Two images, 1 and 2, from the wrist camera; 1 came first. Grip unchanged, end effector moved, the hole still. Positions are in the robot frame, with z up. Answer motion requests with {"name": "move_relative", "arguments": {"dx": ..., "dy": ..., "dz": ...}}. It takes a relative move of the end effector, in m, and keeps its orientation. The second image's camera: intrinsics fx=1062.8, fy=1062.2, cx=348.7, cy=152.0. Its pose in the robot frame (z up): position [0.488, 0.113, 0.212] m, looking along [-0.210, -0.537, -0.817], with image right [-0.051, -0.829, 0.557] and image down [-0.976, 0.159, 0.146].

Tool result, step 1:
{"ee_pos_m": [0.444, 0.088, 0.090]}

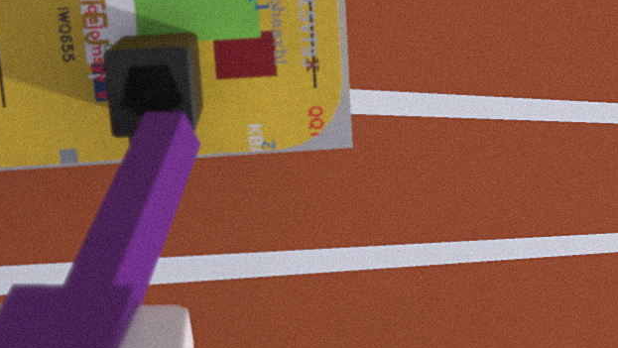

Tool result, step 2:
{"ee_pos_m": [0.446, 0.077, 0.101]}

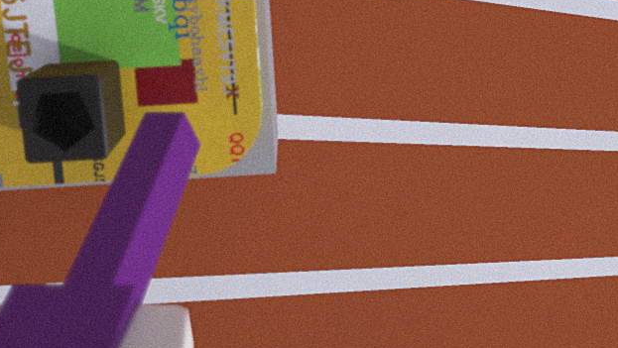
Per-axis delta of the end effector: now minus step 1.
[0.002, -0.011, 0.011]
